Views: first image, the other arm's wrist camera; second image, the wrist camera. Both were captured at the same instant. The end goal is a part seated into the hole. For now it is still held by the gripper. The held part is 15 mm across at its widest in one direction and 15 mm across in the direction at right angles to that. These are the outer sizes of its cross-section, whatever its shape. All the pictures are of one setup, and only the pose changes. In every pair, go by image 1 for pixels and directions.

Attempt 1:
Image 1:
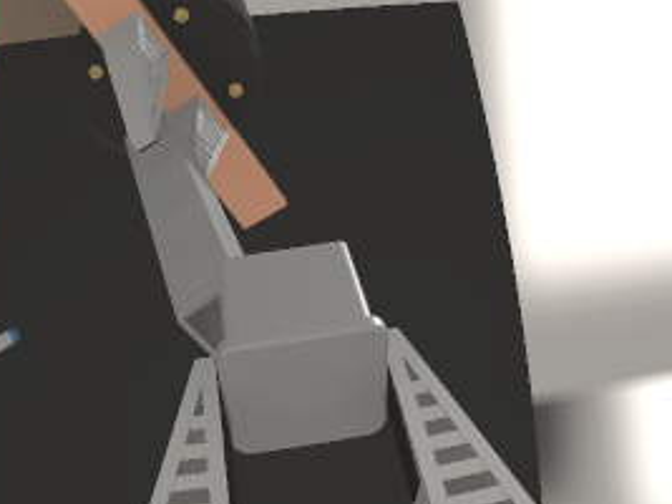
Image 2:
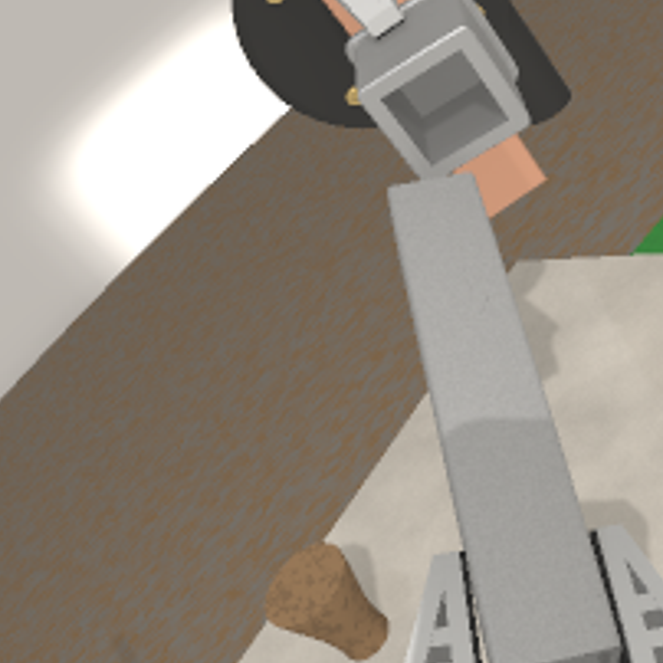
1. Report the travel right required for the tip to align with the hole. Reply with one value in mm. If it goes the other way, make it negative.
12

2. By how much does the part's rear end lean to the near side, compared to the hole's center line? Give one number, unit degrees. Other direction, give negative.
-1

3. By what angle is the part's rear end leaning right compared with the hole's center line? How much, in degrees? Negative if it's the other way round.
-10

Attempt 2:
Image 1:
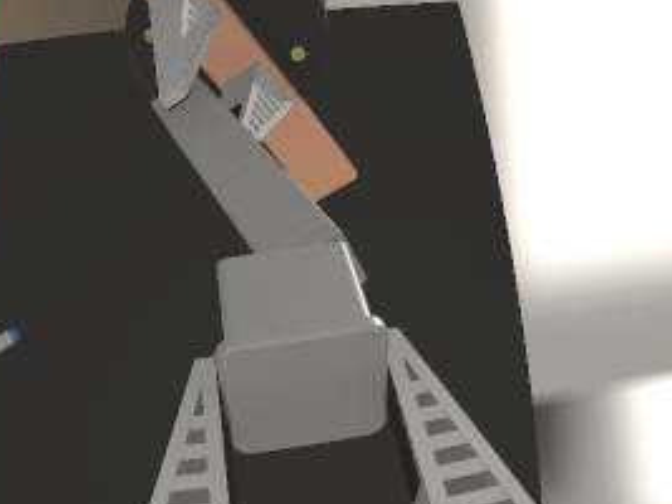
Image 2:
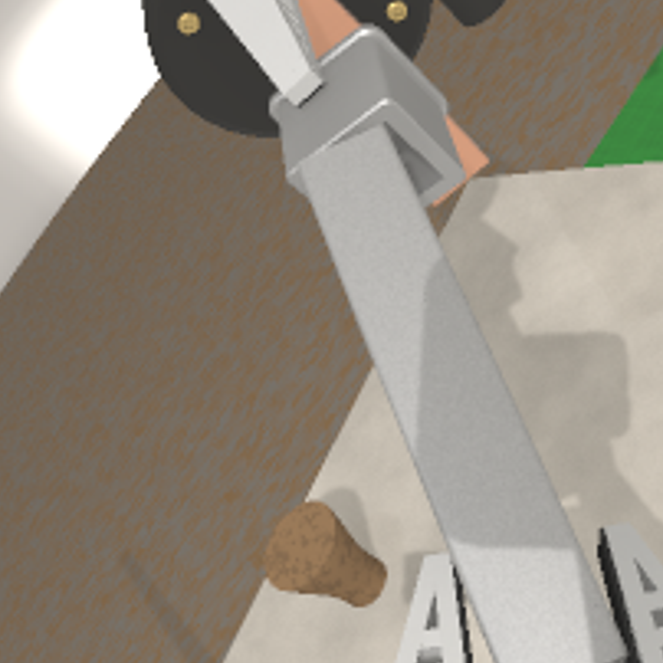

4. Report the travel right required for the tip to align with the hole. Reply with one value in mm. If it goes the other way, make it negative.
-7

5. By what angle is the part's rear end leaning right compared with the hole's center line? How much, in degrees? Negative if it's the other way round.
-16

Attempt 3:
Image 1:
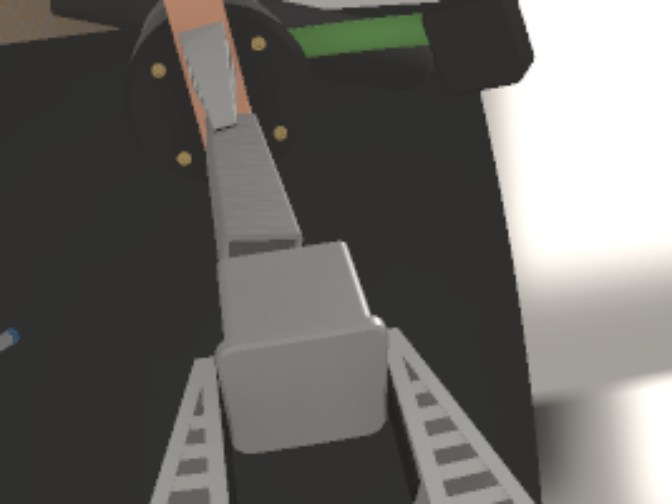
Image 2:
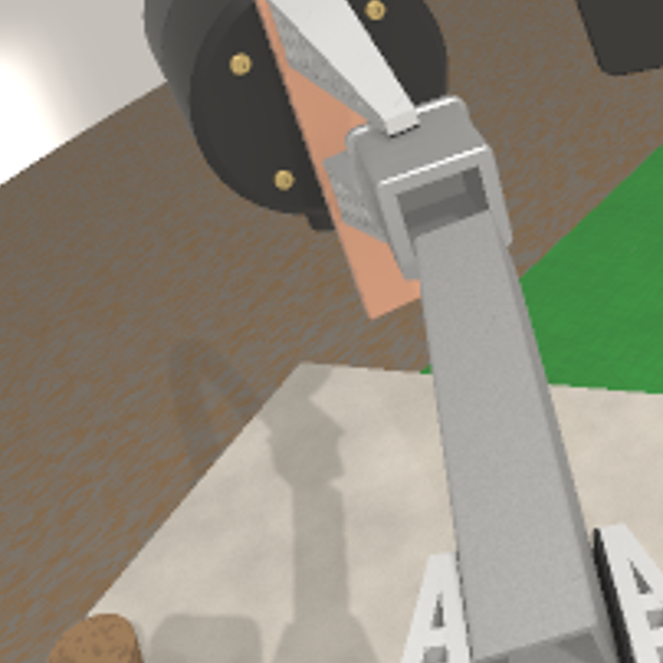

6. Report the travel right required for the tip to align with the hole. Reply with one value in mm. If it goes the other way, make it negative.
3

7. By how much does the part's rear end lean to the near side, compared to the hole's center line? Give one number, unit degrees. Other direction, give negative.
-10

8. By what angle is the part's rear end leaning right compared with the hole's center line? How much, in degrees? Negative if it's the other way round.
-2
